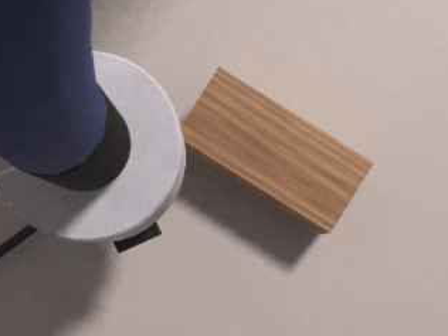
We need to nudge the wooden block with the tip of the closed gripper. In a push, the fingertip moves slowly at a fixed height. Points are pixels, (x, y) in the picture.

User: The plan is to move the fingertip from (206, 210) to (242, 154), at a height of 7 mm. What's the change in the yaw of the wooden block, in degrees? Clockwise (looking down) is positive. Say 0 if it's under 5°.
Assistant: 30
